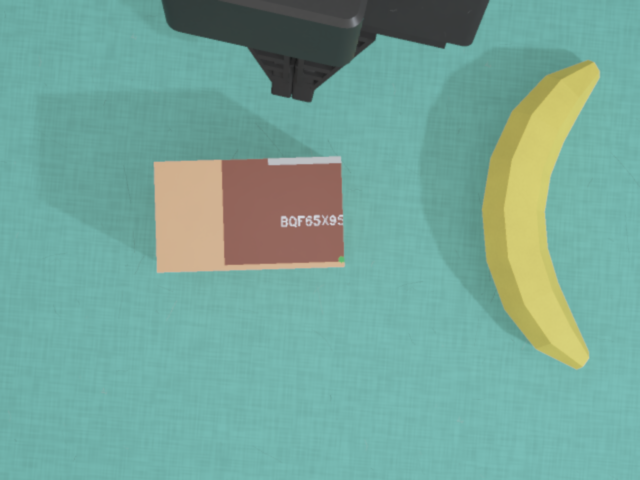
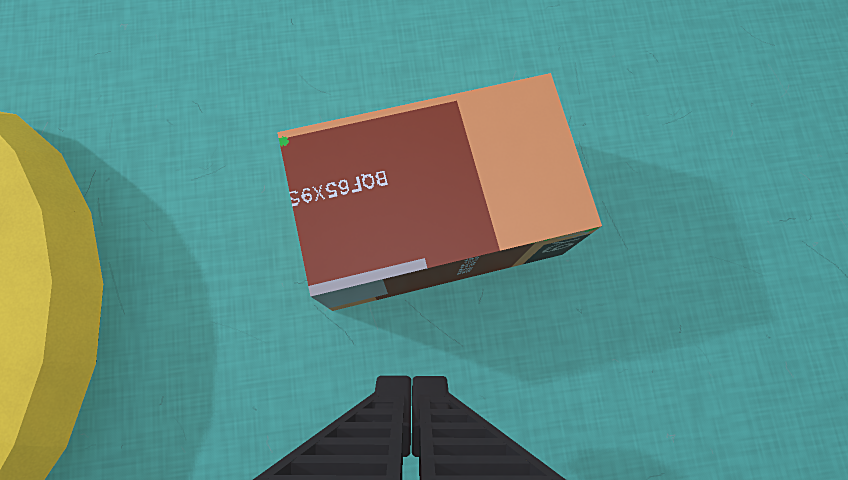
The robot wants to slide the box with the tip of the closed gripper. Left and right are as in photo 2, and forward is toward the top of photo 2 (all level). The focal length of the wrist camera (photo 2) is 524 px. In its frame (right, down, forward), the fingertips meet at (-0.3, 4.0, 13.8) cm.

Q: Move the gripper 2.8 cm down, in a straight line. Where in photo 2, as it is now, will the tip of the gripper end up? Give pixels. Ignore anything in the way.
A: (411, 385)

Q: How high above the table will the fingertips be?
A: 0.7 cm

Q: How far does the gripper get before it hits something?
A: All the way
